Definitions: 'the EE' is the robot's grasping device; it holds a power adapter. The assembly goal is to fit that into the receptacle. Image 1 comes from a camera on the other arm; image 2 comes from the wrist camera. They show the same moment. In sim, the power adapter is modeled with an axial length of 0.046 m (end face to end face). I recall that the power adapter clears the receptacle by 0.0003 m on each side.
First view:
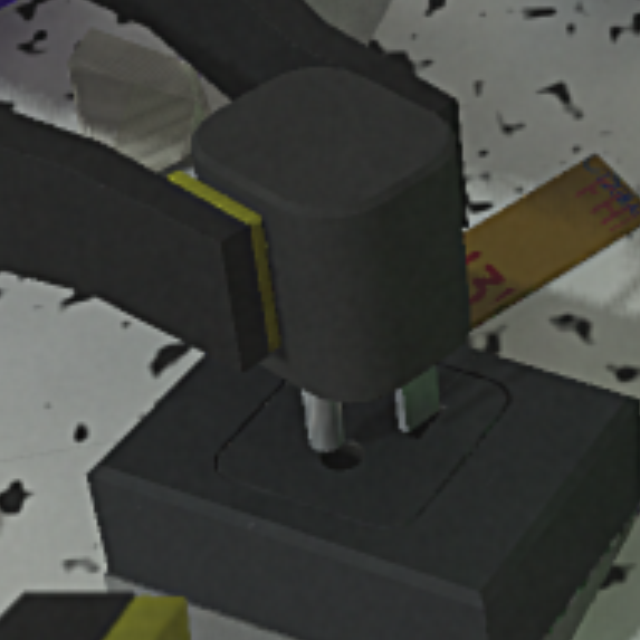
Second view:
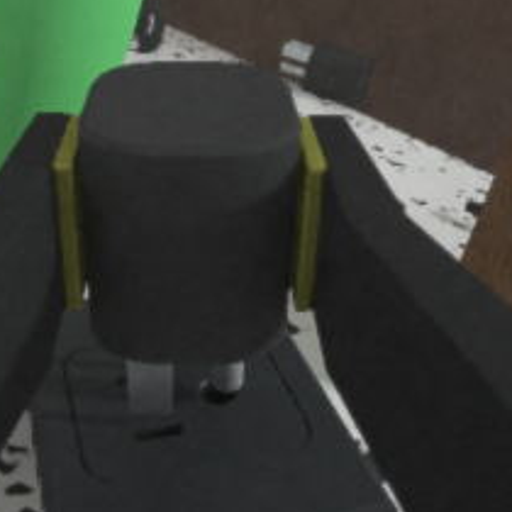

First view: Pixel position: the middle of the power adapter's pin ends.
(359, 420)

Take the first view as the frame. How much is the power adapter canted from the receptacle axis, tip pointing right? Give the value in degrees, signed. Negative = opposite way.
0

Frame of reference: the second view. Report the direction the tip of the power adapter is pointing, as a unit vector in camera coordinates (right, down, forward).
[0.00, 0.94, 0.34]

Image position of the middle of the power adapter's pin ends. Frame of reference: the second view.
(187, 383)

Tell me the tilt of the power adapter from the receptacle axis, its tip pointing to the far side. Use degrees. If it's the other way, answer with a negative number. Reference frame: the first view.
0

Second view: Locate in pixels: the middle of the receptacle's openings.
(180, 397)

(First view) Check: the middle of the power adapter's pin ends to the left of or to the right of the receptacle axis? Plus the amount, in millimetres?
0 mm

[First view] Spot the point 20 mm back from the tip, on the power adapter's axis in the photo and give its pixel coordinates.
(344, 304)

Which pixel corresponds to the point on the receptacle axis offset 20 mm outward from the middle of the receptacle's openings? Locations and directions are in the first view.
(349, 314)

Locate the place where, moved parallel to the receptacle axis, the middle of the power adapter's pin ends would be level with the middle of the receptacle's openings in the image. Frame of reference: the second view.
(187, 395)

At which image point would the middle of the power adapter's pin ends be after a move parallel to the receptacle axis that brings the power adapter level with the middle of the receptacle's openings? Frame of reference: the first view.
(361, 434)

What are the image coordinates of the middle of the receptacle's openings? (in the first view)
(364, 429)

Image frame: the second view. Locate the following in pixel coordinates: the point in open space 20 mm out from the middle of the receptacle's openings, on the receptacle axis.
(181, 292)

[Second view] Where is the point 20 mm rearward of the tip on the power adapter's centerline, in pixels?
(188, 276)

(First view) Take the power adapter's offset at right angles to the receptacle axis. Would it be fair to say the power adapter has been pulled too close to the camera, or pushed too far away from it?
pulled

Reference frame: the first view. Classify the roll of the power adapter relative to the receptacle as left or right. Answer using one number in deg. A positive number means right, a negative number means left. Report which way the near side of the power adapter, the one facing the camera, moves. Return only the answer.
-15

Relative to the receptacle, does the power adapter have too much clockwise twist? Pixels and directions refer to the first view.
Yes.
